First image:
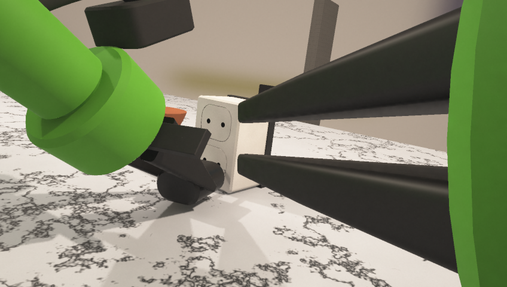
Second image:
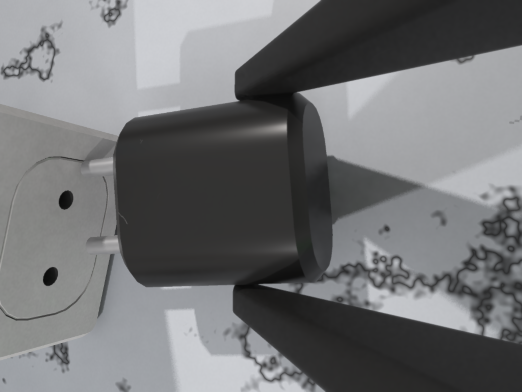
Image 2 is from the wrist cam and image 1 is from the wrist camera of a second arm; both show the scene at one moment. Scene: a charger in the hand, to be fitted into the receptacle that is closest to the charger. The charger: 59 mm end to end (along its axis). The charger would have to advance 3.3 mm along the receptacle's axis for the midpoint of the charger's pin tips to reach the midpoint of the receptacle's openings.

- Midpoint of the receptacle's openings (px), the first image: [211, 162]
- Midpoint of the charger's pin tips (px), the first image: [214, 169]
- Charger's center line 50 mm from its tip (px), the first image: [182, 184]
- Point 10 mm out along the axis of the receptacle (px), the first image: [203, 163]
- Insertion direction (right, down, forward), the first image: [0.63, -0.07, 0.77]
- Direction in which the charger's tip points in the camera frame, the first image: [0.40, -0.16, 0.90]
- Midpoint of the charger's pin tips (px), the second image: [87, 207]
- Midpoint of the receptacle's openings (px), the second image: [58, 238]
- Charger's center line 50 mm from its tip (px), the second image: [279, 189]
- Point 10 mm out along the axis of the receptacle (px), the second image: [90, 248]
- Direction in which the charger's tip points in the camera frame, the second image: [-0.94, 0.08, 0.33]
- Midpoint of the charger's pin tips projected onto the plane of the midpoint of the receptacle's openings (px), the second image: [77, 205]
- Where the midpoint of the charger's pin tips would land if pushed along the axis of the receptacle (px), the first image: [217, 169]

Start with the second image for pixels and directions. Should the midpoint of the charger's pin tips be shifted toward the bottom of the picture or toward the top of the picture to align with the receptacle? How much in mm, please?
Down, 9.1 mm

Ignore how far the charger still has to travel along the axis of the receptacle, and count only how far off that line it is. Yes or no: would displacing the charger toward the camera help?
Yes

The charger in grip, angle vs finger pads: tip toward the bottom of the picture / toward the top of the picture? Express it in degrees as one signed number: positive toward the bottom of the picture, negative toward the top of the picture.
+5

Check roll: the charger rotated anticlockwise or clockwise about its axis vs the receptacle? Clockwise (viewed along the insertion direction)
Anticlockwise

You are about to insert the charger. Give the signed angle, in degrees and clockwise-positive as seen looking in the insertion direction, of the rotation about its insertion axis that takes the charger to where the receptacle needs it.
+3°

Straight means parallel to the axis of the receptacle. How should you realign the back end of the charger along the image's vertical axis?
Tilt it down

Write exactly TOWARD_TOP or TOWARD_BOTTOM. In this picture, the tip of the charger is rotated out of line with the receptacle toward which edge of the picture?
TOWARD_BOTTOM
